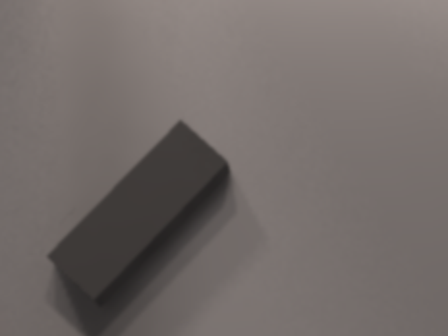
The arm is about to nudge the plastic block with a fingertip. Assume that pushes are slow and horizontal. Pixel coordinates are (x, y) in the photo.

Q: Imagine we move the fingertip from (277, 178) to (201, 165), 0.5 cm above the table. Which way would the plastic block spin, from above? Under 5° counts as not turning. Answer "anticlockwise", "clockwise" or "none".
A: anticlockwise
